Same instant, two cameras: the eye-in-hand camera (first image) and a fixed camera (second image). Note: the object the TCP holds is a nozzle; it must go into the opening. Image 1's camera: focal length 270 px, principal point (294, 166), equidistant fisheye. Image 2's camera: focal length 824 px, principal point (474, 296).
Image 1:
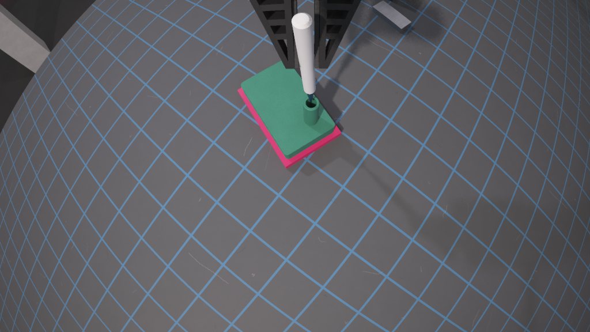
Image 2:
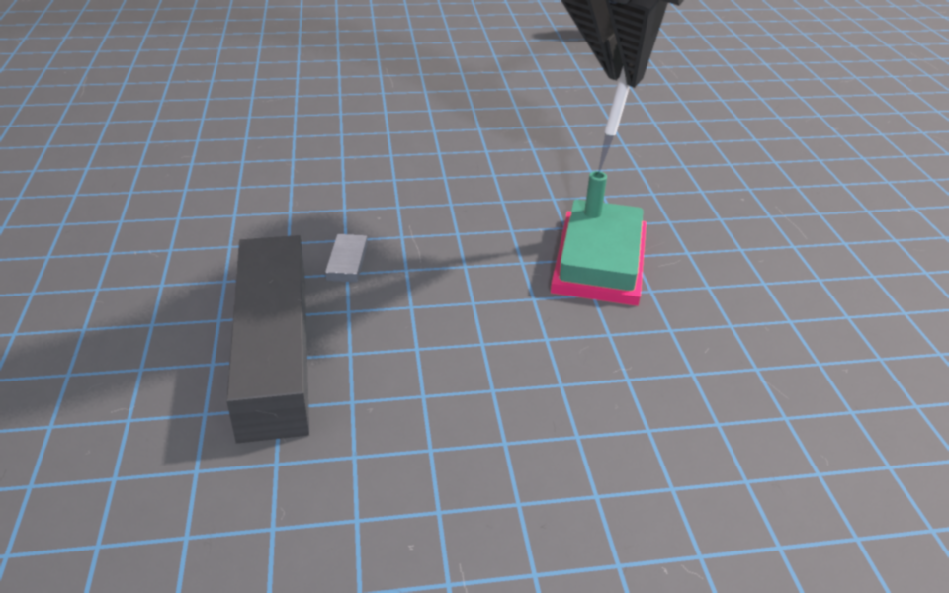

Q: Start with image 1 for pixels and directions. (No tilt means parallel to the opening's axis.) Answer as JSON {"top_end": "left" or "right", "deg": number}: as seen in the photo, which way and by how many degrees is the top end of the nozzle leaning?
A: {"top_end": "left", "deg": 2.0}

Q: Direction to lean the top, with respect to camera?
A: Away from the camera.

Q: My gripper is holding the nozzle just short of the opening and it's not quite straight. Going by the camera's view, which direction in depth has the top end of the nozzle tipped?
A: Toward the camera

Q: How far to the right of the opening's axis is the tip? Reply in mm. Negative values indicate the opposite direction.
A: -0.1
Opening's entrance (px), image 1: (311, 102)
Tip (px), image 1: (311, 101)
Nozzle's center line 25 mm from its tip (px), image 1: (309, 89)
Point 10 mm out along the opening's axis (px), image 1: (311, 95)
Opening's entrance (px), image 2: (598, 175)
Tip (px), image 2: (598, 173)
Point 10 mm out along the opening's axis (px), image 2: (600, 160)
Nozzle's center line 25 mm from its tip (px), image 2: (609, 134)
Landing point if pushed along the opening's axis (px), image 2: (598, 175)
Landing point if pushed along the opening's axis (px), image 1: (311, 102)

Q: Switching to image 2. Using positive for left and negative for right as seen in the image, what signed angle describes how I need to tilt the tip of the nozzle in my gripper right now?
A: -7.3°

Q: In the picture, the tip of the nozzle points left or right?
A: left
